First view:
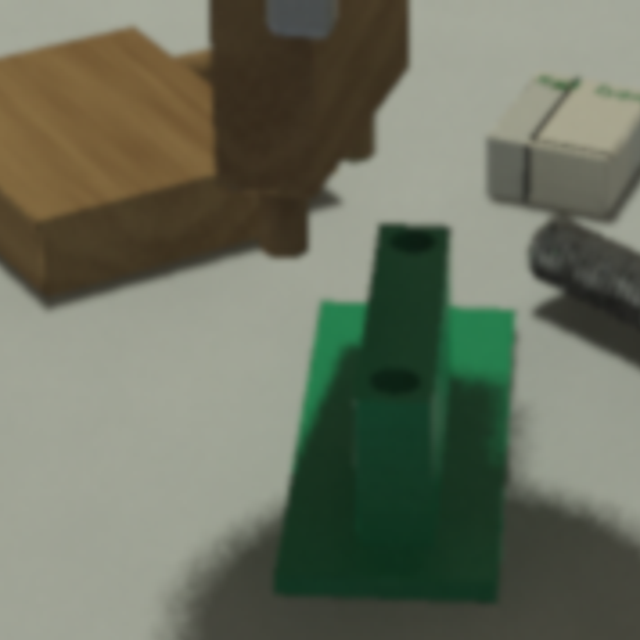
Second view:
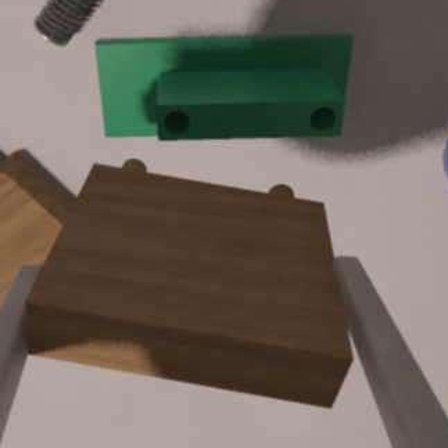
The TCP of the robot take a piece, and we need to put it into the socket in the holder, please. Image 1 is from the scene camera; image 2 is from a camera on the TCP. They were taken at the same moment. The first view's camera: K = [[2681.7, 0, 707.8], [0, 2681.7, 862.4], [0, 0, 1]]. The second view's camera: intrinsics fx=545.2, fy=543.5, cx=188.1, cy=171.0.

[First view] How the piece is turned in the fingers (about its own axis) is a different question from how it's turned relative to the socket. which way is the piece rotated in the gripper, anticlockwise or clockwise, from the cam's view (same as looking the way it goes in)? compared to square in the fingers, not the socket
clockwise

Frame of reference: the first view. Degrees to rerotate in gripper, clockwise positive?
-9.0°

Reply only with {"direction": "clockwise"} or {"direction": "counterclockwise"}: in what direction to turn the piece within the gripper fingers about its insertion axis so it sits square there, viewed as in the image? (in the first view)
{"direction": "counterclockwise"}

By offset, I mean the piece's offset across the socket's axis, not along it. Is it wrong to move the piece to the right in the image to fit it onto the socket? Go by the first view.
No

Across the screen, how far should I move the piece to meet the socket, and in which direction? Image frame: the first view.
12.2 mm to the right

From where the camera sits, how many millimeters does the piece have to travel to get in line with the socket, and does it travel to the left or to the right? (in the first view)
12.2 mm, to the right

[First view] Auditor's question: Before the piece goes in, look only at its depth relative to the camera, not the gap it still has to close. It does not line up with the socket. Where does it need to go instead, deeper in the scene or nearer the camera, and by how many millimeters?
Nearer the camera, 13.6 mm

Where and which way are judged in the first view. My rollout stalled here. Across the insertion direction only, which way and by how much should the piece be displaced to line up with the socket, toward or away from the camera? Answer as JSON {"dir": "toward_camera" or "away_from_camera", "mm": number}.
{"dir": "toward_camera", "mm": 13.6}

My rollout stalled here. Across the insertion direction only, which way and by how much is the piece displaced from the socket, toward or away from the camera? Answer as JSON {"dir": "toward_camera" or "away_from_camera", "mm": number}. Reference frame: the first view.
{"dir": "away_from_camera", "mm": 13.6}

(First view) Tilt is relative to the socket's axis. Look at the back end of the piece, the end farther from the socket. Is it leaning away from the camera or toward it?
Away

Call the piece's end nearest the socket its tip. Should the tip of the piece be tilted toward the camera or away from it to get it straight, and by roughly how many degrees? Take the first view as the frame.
Away from the camera, 6.9°

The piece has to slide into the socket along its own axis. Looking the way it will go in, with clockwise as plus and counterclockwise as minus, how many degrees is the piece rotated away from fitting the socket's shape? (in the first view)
+9.0°

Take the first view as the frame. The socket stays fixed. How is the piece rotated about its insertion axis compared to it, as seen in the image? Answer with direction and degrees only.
clockwise 9.0 degrees
